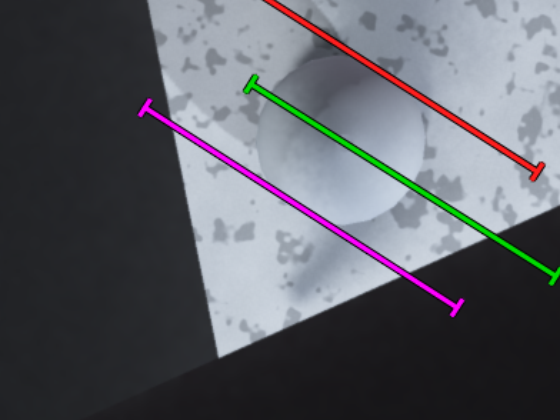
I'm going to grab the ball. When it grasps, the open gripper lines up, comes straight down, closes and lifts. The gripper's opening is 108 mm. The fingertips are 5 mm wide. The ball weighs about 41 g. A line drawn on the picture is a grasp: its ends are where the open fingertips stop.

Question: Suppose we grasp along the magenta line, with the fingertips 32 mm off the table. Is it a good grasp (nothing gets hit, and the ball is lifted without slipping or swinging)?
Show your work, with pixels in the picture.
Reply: Open fingertips: [145, 107] and [457, 307]
Way in: clear.
The fingers overlap it by 8 mm from their tips.
They meet a corner or a slope.
That's too steep for friction to hold.
Answer: No.
